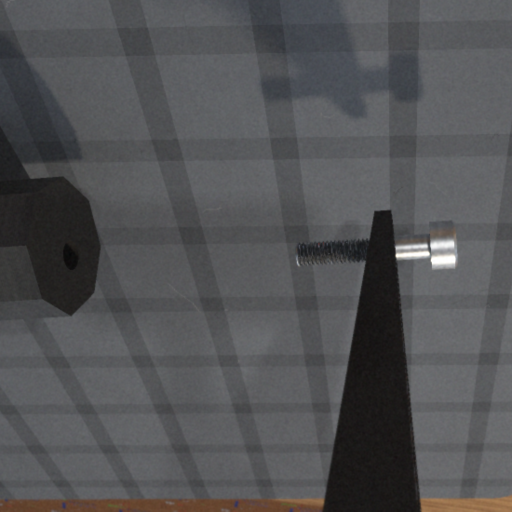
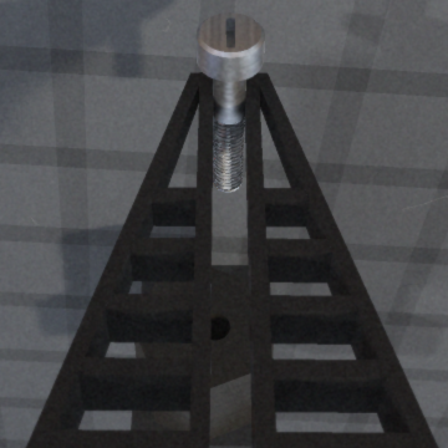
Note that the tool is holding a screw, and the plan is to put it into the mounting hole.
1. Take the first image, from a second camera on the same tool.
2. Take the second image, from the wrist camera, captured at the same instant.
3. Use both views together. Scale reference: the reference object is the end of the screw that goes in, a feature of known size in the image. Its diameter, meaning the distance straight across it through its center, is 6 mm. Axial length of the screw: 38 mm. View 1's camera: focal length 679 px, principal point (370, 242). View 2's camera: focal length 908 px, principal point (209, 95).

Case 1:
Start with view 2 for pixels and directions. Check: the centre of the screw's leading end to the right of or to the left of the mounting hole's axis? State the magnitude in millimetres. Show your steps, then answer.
Tip at (227, 181), mounting hole at (215, 326)
Gap along the axis ≈ 56.7 mm
Pushed straight in, it lands at (224, 337)
Its miss has a component of 9.4 px right
Scale that way ≈ 4.19 px/mm
Offset = 9.4 / 4.19 = 2.2 mm
Answer: 2.2 mm right
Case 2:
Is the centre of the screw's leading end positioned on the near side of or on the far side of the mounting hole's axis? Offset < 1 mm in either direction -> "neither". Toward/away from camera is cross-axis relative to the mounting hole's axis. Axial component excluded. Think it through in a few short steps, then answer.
View 2: tip at (227, 181), mounting hole at (215, 326)
View 1: tip at (297, 254), mounting hole at (71, 255)
Let g be the gap along the axis, d the offset away from view 2's camera, and s the offset to the right in view 2
s ≈ 2.2 mm
In view 2 it looks 27.3 mm out along the axis: 0.52 g + 0.85 d - 0.01 s = 27.3
In view 1 it looks 49.7 mm out along the axis: 0.88 g + 0.35 d + 0.32 s = 49.7
Solving: g = 56.7 mm, d = -2.5 mm
Answer: near side
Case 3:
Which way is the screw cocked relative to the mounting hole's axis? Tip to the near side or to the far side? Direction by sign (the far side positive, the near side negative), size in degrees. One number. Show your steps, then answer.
If it were straight, the screw would be seen about 41° from end-on
It's seen about 41° from end-on
Its back end leans 41 - 41 = 0°
Answer: 0
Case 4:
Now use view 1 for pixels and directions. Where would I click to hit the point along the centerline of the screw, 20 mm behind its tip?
(380, 249)
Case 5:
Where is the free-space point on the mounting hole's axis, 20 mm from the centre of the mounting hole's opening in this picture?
(149, 250)
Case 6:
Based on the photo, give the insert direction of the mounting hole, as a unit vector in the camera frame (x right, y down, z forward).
[-0.99, 0.07, 0.08]
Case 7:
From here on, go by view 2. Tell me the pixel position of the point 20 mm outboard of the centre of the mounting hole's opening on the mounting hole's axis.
(215, 278)
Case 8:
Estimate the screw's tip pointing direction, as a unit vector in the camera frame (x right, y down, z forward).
[0.00, 0.72, 0.70]
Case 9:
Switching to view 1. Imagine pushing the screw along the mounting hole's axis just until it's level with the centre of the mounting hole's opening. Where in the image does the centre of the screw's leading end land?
(70, 269)
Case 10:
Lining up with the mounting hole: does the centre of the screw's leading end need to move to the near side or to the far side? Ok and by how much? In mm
0.5 mm to the far side
